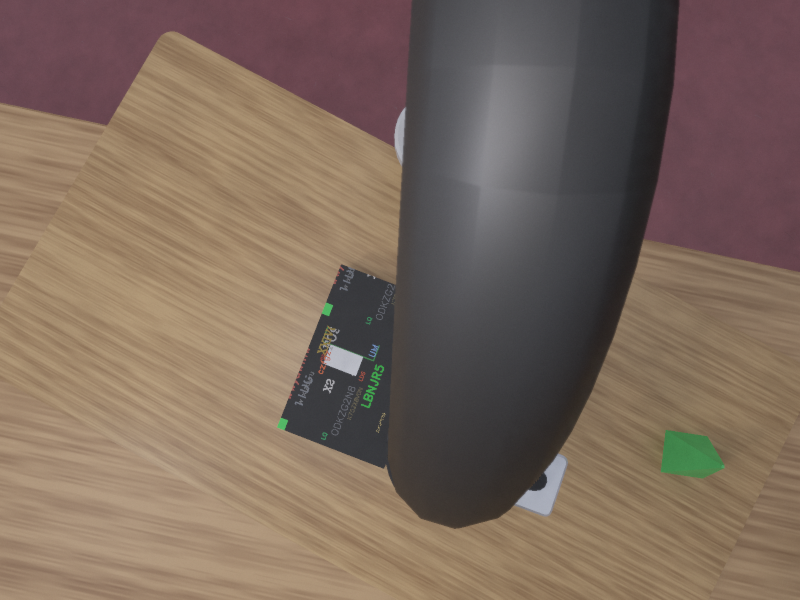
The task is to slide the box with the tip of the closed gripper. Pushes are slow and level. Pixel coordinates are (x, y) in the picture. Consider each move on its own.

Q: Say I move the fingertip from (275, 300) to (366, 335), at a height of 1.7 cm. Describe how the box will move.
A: It slides, and turns clockwise by about 20° (seen from above).

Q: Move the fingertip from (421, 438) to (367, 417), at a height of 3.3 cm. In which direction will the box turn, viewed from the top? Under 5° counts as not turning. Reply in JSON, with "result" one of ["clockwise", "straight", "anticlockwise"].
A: {"result": "clockwise"}

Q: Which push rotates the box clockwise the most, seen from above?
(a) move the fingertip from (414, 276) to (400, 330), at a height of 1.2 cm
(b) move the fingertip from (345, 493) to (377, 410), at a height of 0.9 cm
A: (a)

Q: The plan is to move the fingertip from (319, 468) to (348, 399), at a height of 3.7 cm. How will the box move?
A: It slides along with almost no turn.

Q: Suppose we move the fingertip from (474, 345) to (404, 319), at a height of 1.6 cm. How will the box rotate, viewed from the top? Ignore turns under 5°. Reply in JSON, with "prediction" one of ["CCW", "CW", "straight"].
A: {"prediction": "CCW"}

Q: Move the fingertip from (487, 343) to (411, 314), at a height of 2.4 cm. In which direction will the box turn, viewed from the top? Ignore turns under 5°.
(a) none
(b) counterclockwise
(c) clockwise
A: b

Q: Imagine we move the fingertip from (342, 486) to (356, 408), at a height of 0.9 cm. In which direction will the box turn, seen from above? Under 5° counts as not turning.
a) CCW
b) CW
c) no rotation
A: c

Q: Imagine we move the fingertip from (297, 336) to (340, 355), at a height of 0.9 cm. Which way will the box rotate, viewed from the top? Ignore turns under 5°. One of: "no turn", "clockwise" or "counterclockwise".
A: no turn

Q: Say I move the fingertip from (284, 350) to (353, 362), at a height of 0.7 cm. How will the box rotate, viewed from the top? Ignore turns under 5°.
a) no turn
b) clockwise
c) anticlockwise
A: a

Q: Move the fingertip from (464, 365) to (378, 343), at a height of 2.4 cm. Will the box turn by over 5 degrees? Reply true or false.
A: true

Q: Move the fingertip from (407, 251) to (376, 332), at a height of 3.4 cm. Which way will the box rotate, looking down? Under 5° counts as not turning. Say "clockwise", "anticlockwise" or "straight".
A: straight

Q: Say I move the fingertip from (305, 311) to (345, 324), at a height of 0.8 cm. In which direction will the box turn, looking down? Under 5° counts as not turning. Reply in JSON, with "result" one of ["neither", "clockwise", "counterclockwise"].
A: {"result": "clockwise"}

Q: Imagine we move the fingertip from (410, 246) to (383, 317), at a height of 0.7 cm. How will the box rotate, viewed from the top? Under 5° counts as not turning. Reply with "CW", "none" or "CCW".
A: none

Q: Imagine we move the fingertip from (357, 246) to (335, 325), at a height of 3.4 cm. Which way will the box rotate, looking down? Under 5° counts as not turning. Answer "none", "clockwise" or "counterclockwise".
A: counterclockwise

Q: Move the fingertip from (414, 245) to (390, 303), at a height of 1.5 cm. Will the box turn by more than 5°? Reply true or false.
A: false
